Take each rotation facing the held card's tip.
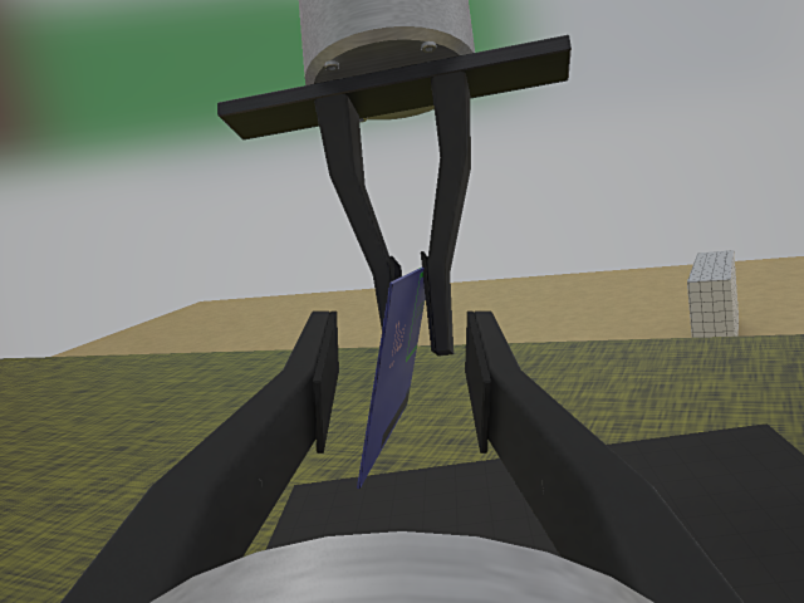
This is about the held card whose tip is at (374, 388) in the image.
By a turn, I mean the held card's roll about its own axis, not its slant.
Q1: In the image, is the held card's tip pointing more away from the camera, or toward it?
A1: toward
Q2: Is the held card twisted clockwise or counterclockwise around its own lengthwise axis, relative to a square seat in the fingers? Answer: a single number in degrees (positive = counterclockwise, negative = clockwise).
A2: -18
